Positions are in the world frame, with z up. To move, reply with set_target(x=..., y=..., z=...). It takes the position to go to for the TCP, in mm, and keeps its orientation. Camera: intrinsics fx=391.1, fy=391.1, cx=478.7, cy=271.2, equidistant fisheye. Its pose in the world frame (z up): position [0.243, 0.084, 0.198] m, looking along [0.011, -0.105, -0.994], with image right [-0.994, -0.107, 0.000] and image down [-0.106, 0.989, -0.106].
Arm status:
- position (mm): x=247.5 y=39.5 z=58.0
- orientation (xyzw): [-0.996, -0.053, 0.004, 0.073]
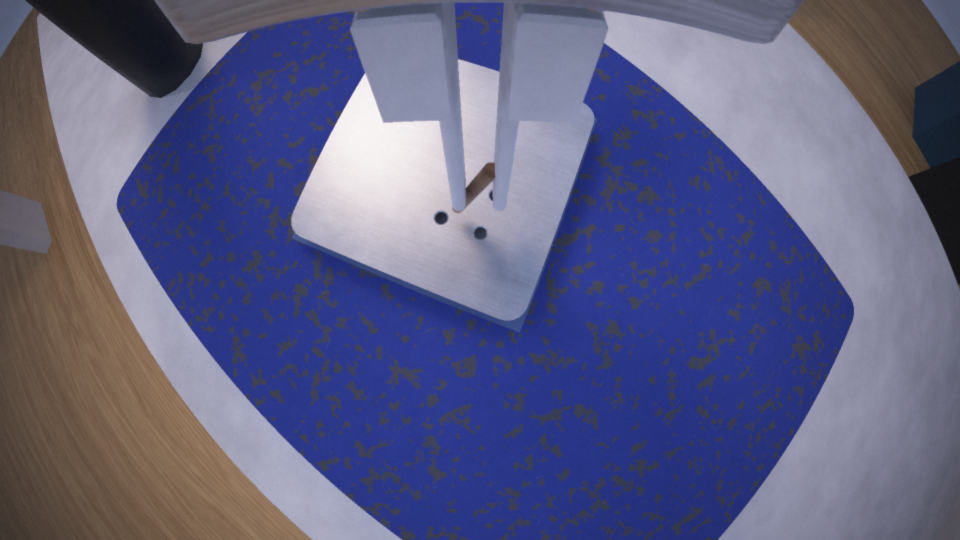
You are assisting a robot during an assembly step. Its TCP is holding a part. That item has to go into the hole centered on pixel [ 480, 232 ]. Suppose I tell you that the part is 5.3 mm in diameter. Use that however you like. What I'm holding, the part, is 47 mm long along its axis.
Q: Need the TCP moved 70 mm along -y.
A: set_target(x=247.5, y=-30.5, z=58.0)
